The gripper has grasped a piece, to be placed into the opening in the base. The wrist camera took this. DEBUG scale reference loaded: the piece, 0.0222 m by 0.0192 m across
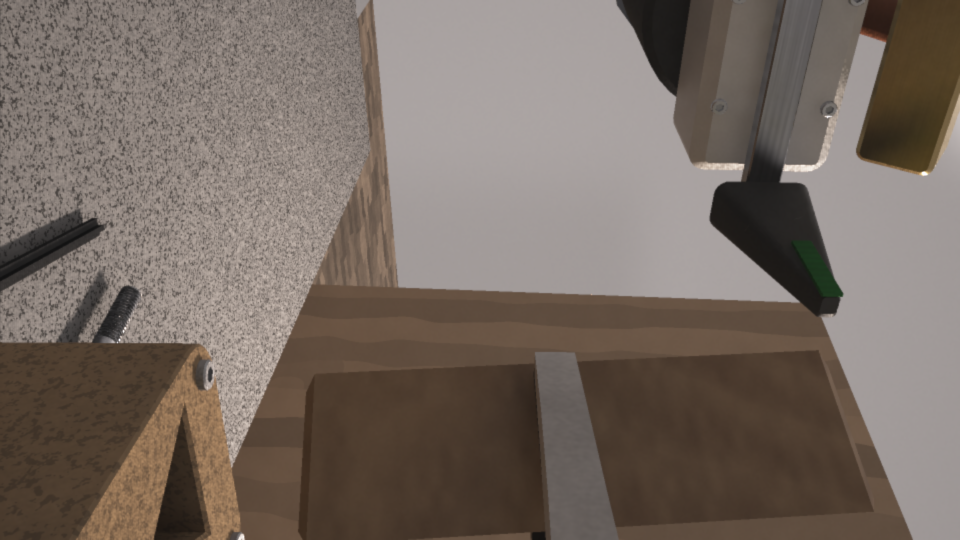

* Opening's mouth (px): [182, 504]
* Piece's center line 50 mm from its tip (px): [688, 453]
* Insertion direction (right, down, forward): [-1.00, 0.00, 0.02]
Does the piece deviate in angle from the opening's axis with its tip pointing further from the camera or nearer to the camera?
Nearer
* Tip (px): [308, 474]
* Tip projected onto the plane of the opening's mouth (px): [162, 473]
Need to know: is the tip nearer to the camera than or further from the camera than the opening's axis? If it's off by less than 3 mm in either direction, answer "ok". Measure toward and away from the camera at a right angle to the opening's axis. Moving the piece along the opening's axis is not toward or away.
Nearer
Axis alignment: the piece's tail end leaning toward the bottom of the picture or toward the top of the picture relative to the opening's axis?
Up
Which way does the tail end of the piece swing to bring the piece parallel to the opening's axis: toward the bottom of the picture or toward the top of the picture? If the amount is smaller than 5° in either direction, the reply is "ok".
ok
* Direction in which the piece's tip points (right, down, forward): [-1.00, 0.04, -0.06]
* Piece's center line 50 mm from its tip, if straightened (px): [697, 477]
